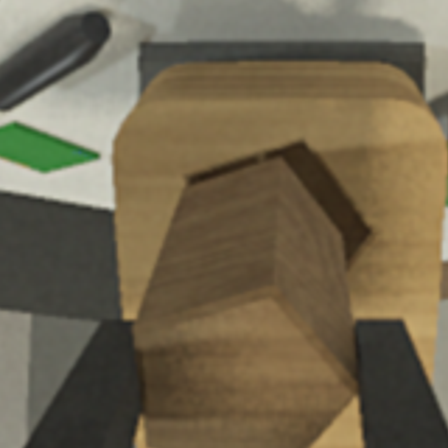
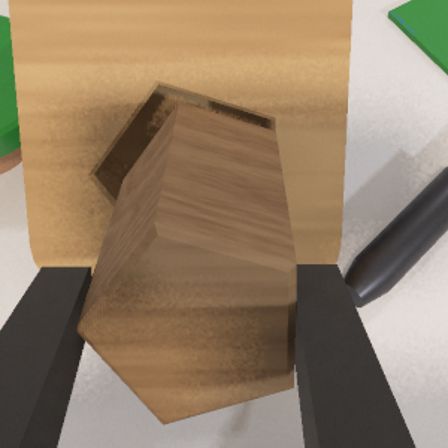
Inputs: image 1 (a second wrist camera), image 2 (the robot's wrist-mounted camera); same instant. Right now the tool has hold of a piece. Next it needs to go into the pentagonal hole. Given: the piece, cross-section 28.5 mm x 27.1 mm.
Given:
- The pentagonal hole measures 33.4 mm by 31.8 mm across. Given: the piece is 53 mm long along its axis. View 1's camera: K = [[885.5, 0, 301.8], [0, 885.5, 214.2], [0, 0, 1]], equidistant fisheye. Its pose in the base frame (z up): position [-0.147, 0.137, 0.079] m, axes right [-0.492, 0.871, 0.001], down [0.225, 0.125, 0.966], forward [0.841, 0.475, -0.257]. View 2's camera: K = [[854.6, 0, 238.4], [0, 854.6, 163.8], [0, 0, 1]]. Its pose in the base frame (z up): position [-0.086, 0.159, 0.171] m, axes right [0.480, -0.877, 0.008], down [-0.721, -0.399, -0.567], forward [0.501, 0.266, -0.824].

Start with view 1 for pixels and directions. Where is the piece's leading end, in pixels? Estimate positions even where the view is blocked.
(255, 234)
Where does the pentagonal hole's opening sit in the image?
(272, 233)
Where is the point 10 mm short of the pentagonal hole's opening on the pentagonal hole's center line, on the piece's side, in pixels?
(270, 256)
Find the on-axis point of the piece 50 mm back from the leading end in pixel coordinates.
(238, 383)
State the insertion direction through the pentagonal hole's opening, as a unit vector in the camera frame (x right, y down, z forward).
[-0.01, -0.35, 0.94]
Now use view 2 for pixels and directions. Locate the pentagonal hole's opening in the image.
(191, 175)
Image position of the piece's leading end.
(207, 176)
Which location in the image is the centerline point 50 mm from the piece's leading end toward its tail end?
(197, 321)
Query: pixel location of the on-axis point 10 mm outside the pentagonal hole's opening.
(188, 196)
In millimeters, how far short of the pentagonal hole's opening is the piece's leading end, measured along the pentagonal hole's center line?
0.3 mm
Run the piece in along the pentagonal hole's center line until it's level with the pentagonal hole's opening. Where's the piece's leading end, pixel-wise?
(207, 176)
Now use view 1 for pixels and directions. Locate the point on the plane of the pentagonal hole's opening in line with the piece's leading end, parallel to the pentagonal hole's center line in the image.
(255, 233)
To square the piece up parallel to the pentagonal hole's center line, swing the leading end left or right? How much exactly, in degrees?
Right, 0.1°
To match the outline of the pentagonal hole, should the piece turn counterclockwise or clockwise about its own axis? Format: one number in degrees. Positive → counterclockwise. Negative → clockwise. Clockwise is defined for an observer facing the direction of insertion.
-0.5
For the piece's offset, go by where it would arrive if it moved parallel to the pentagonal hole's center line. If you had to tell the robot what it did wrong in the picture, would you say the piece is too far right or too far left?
I'd say it's too far left.
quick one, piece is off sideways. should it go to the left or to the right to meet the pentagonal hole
to the right
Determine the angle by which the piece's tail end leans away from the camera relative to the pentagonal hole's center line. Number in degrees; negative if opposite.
-0.5
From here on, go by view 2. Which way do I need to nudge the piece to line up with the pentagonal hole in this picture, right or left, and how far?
Left, 3.0 mm
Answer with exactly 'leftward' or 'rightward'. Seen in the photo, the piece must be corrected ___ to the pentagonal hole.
leftward
